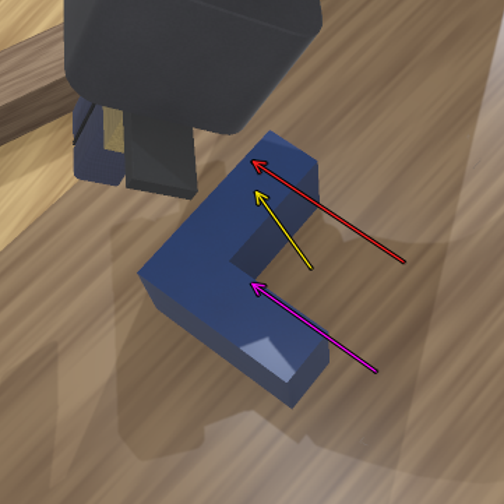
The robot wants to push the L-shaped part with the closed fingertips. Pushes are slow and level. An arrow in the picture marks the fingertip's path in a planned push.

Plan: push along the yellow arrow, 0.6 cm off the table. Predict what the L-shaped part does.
It slides, and turns counterclockwise by about 35° (seen from above).
